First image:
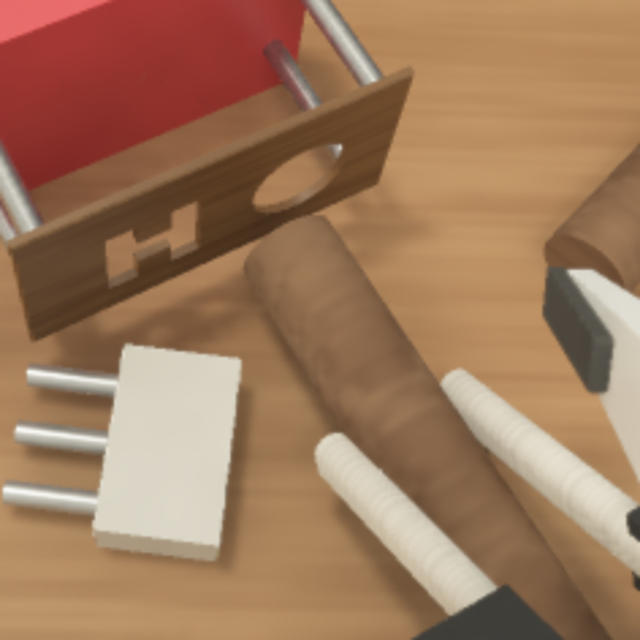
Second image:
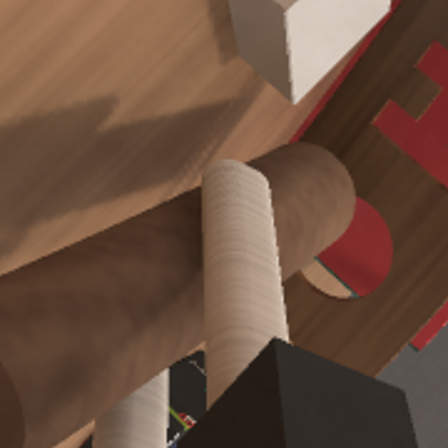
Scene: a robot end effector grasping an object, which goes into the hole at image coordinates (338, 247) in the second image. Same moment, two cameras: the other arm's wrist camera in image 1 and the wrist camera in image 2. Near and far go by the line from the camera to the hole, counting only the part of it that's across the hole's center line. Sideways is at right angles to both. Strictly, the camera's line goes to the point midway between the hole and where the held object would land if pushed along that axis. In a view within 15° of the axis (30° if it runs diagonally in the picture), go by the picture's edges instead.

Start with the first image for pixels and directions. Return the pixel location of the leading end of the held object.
[286, 247]
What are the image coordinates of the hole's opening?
[300, 179]
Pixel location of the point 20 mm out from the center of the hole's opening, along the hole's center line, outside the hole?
[352, 260]
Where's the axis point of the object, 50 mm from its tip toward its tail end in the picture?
[422, 457]
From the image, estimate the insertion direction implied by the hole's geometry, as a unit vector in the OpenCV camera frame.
[-0.48, -0.79, 0.38]
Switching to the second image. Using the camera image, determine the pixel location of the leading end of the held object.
[302, 196]
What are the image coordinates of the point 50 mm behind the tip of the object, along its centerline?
[168, 278]
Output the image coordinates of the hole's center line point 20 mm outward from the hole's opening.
[293, 274]
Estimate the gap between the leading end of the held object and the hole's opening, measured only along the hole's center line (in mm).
7.9 mm
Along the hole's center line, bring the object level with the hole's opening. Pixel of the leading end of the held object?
[320, 188]
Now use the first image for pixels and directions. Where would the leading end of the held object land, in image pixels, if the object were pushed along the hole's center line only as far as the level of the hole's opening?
[267, 216]
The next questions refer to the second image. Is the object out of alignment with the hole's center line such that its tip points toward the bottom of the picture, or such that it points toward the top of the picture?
up
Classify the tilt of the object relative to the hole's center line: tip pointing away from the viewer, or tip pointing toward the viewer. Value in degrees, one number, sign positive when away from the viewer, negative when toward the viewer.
1.5
